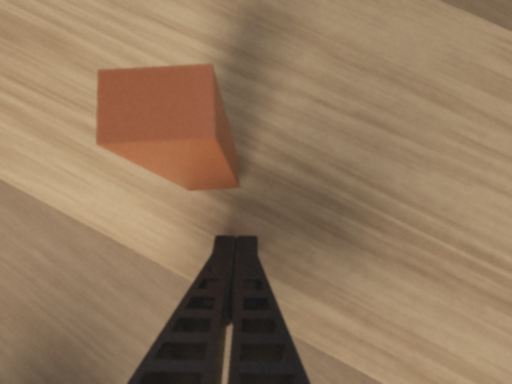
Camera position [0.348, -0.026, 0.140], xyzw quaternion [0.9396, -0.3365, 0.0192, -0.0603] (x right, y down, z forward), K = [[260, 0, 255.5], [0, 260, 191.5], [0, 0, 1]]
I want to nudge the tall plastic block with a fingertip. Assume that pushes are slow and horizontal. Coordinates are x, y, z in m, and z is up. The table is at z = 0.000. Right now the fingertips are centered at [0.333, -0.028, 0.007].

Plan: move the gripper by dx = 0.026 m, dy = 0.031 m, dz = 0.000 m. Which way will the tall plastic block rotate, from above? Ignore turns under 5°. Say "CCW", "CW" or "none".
CCW
